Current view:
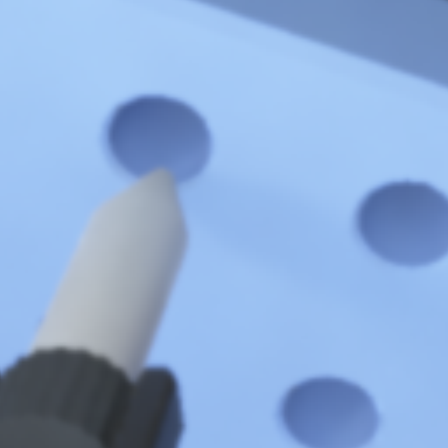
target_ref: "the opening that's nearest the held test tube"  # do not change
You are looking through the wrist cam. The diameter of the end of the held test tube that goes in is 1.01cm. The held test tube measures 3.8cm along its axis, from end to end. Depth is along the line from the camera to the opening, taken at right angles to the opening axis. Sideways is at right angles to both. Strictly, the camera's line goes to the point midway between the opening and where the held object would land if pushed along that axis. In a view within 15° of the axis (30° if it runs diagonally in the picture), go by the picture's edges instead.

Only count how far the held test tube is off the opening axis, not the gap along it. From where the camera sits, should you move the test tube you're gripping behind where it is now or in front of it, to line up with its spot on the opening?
In front

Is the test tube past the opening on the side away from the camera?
Yes

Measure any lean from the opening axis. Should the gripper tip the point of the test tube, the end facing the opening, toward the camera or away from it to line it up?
Away from it

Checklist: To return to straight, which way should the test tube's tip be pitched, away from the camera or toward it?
The tip should be pitched 2° away from the camera.

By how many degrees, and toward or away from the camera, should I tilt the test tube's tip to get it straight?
2 degrees, away from the camera.

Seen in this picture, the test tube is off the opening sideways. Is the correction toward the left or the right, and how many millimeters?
Toward the left, 1.9 mm

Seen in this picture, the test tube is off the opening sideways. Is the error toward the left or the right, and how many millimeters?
Toward the right, 1.9 mm

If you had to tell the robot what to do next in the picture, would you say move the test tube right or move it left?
I'd say move it left.

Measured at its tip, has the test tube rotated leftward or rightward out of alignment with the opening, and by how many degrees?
Leftward, 3°

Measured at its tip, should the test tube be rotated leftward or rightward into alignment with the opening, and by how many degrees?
Rightward, 3°

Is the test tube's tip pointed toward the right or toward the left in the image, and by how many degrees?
Toward the left, 3°
